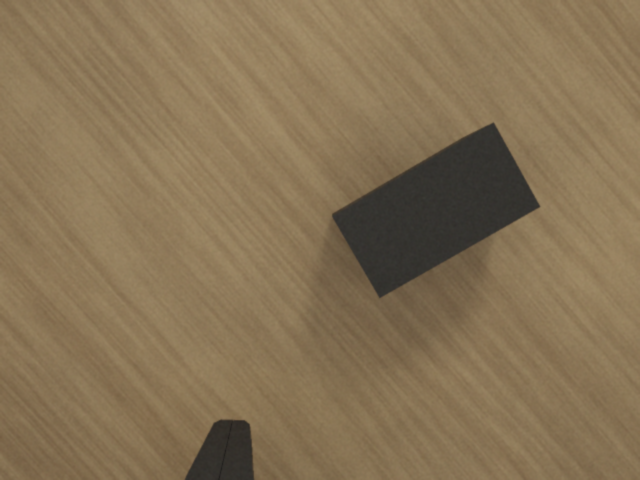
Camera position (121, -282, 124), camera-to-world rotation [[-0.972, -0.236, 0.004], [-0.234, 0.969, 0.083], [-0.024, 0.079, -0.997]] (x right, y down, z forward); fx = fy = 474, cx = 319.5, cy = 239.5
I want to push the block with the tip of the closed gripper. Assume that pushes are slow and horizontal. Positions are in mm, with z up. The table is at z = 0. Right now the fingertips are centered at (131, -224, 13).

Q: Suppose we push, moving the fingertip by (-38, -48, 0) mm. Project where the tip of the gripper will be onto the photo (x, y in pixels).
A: (438, 271)

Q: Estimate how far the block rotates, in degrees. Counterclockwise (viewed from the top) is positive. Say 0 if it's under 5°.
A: 0

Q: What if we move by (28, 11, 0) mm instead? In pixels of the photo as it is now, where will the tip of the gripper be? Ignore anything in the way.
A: (114, 439)

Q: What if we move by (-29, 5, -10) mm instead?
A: (344, 451)

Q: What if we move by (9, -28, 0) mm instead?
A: (223, 305)

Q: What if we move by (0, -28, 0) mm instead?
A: (259, 314)
